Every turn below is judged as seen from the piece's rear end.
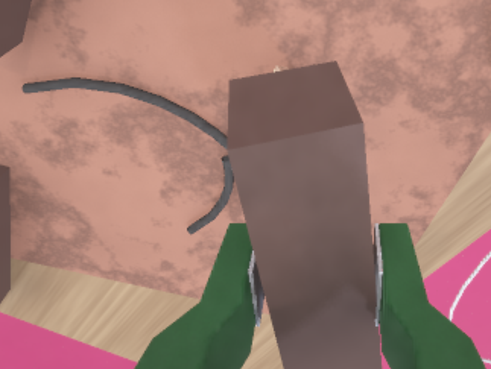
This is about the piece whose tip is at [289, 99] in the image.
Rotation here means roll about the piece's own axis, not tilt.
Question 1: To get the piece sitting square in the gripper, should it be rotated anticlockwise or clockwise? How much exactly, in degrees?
Anticlockwise, 12°

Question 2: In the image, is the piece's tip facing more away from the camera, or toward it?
Toward

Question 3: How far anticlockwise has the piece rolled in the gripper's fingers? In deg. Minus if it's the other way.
-12
